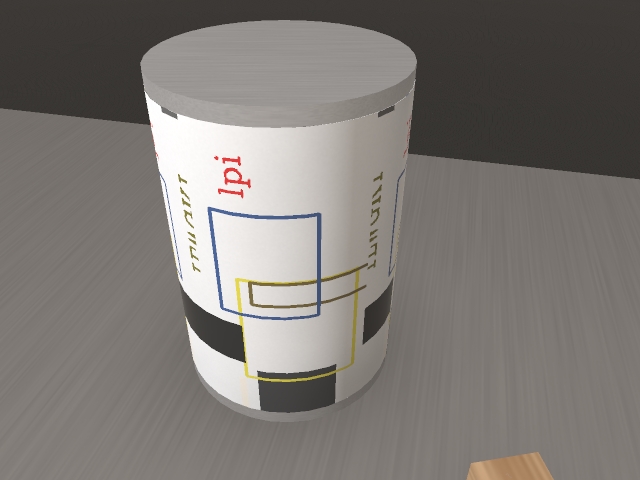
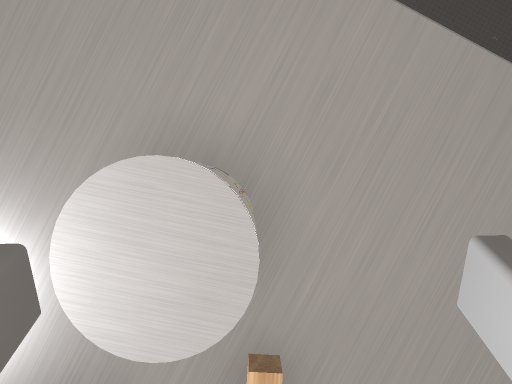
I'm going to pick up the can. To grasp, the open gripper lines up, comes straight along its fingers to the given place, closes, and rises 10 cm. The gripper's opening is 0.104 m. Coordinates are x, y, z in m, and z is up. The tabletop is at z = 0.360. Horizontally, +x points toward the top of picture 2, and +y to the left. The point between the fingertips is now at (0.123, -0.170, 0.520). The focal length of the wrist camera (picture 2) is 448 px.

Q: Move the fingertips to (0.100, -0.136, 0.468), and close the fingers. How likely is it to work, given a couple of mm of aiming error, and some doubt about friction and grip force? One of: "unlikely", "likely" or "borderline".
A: unlikely

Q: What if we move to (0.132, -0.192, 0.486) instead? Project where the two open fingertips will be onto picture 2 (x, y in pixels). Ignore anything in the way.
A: (157, 227) and (482, 221)
